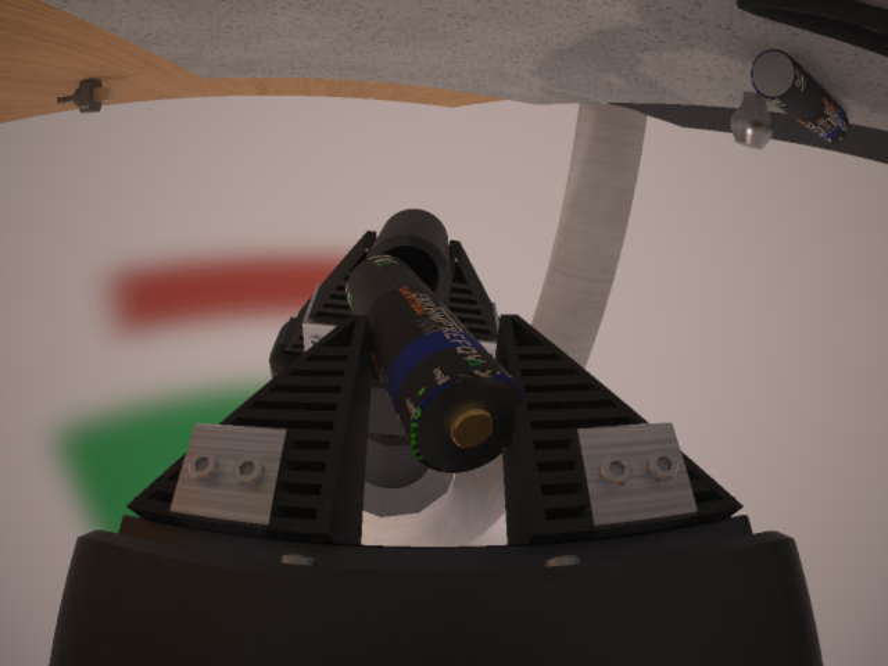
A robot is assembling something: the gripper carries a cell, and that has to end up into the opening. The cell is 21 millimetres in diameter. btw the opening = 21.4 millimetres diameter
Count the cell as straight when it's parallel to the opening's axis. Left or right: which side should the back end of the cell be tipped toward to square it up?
Left
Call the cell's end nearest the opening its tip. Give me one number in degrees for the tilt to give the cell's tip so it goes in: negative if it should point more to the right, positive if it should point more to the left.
-18°
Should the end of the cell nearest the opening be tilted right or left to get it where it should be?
right
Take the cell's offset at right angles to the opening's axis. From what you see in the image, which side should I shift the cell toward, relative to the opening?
The right
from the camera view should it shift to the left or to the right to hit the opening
to the right
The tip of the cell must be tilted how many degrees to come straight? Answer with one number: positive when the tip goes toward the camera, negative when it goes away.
+6°
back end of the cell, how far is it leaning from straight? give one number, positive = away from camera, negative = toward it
-6°
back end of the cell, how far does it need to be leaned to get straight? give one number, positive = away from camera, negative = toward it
+6°
